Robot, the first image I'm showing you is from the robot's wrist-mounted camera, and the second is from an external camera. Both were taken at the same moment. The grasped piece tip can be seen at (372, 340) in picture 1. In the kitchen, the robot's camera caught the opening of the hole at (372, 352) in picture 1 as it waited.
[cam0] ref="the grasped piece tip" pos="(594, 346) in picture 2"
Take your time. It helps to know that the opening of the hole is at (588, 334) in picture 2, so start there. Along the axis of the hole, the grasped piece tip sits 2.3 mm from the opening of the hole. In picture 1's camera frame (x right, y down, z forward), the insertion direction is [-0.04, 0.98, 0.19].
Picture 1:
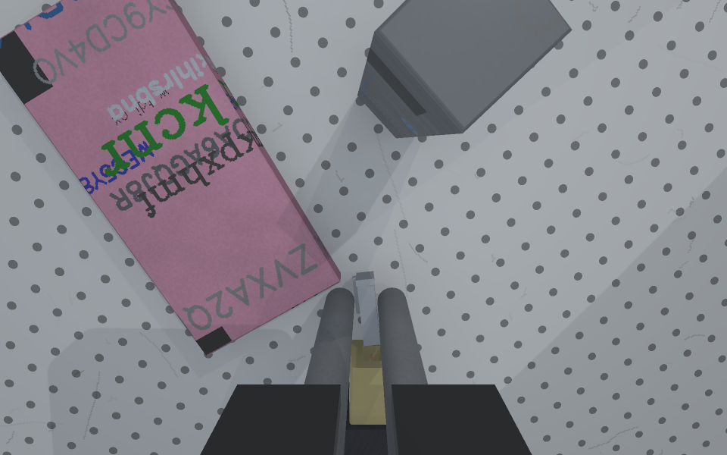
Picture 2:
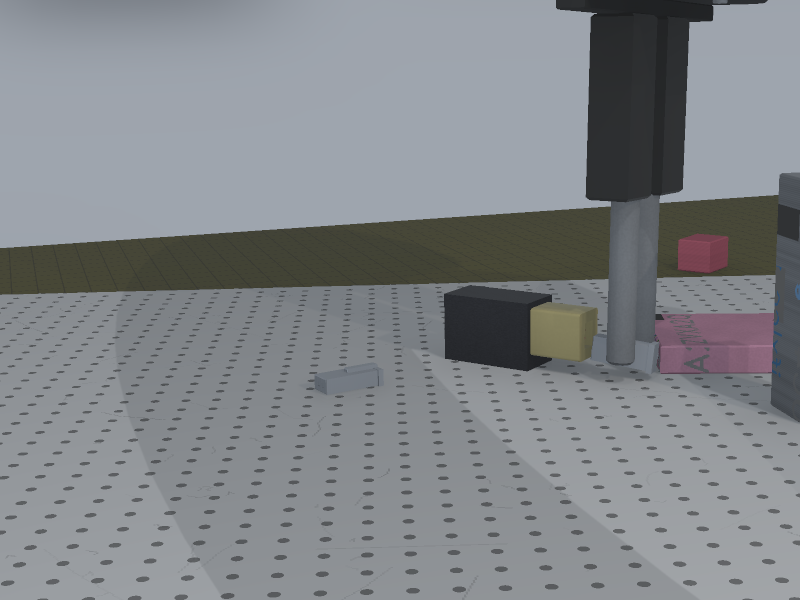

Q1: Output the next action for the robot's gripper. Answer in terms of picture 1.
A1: Swing the grasped piece's tail end 8 degrees right and 5 degrees toward the camera, pivoting on its tip. Roll it 3 degrees counterclockwise, as seen from its tail end. Shift the grasped piece 4.1 mm toward the camera. Then slide it straight in.

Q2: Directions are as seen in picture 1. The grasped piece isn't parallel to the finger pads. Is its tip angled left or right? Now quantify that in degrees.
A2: right, 6 degrees

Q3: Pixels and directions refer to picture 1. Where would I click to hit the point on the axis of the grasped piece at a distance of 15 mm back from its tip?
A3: (367, 297)

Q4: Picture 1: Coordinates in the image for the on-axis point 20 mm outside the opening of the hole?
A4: (374, 296)

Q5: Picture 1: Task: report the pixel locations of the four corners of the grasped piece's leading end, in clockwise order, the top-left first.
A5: (364, 336), (379, 334), (380, 345), (363, 346)

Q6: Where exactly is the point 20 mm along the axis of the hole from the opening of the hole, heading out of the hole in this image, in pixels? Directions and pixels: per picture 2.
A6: (639, 341)

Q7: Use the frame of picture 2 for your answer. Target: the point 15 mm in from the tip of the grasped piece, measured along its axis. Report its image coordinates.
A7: (634, 354)

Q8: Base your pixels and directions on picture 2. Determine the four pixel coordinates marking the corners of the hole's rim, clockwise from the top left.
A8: (584, 323), (592, 320), (592, 345), (584, 349)

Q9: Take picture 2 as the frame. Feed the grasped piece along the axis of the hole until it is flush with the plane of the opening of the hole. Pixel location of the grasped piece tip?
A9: (588, 345)

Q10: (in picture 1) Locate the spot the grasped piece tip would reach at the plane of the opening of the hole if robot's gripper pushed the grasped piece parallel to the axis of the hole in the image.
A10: (371, 346)
